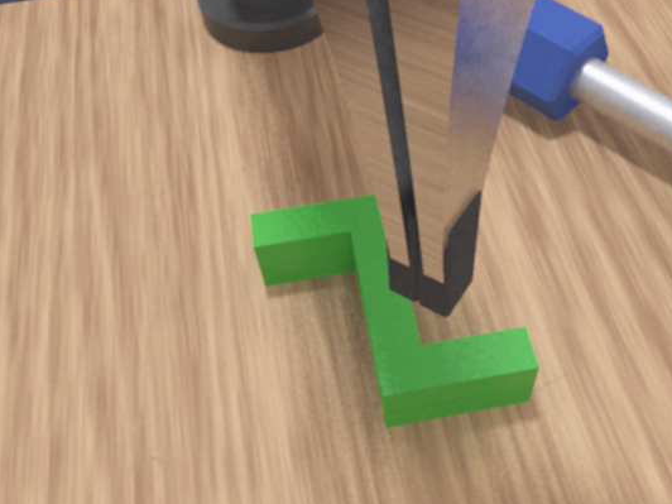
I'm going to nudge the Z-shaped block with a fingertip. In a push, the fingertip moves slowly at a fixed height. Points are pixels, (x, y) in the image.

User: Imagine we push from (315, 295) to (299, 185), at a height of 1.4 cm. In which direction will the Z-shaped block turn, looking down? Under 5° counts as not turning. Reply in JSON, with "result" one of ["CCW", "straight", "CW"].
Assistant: {"result": "CW"}
